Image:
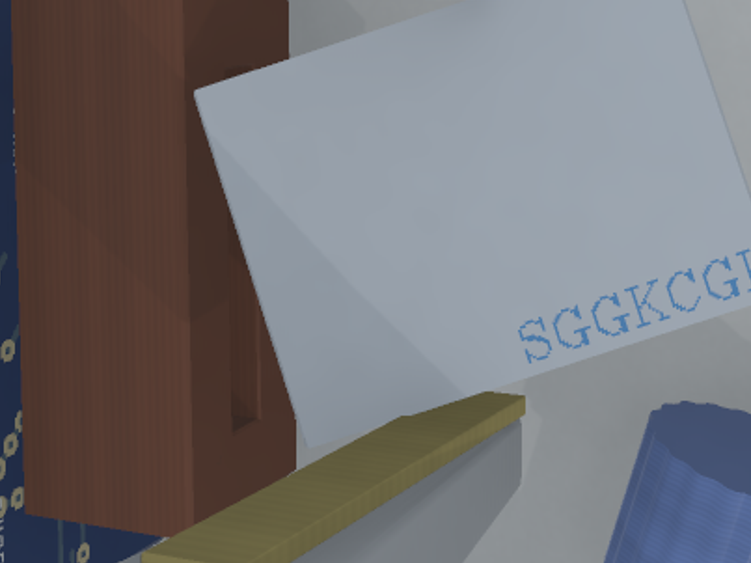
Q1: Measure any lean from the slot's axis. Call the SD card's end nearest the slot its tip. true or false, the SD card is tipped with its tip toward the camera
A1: true
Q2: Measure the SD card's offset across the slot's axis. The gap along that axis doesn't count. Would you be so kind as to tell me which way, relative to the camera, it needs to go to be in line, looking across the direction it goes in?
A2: Away from the camera
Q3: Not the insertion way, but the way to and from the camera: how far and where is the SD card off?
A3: 8 mm too close to the camera
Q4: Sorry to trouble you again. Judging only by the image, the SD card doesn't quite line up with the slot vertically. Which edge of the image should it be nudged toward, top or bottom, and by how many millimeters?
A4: Top, 1 mm
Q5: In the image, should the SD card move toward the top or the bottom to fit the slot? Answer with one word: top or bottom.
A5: top
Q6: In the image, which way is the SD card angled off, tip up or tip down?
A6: Tip down
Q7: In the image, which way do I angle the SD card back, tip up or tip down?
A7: Tip up
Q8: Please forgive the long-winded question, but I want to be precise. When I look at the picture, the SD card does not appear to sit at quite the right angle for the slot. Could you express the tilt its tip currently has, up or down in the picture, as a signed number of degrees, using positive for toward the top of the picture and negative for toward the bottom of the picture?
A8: -22.4°
